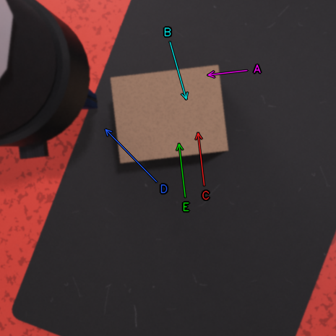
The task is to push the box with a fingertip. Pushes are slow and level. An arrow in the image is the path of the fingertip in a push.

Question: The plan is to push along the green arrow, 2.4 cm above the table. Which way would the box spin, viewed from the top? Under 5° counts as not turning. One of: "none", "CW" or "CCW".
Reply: none
